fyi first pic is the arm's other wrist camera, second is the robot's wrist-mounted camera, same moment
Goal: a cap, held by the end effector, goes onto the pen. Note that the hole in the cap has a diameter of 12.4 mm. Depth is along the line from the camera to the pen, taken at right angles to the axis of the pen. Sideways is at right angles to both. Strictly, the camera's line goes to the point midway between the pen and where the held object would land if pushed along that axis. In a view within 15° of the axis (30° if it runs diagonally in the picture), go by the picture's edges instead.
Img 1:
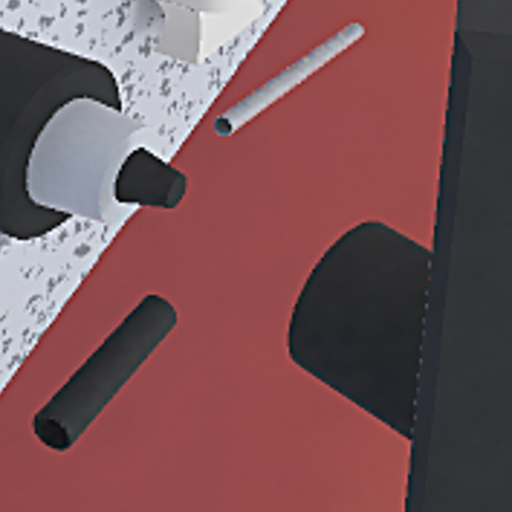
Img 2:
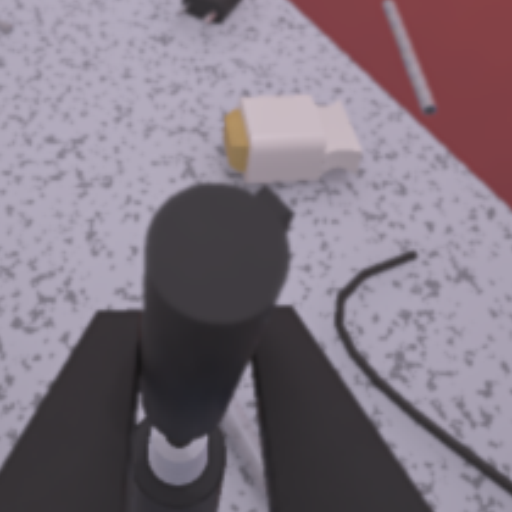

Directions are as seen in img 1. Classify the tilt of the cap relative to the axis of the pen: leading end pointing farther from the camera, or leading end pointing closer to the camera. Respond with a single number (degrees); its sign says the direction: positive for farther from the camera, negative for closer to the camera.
10

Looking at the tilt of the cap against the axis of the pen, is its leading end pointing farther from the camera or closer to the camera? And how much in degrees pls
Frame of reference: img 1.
farther, 10 degrees

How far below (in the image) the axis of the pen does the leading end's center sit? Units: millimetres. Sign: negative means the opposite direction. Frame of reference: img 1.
3

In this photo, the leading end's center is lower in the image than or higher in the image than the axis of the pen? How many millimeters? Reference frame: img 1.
lower, 3 mm

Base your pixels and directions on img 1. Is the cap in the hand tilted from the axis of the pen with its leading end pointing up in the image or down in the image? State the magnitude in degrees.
up, 9 degrees

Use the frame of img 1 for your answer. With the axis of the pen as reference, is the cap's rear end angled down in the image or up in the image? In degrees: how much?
down, 9 degrees

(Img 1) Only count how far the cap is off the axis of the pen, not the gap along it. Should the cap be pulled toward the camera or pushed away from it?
pushed

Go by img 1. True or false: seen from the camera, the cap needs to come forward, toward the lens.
False
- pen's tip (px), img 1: (177, 191)
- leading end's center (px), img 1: (339, 291)
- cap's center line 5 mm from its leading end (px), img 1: (381, 317)
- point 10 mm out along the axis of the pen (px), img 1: (263, 222)
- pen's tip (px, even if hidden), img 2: (180, 418)
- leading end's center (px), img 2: (184, 390)
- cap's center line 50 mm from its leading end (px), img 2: (213, 265)
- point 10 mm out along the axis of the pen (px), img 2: (183, 391)
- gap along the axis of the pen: 21 mm
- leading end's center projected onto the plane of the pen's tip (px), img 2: (179, 451)
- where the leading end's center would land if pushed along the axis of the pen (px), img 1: (143, 217)
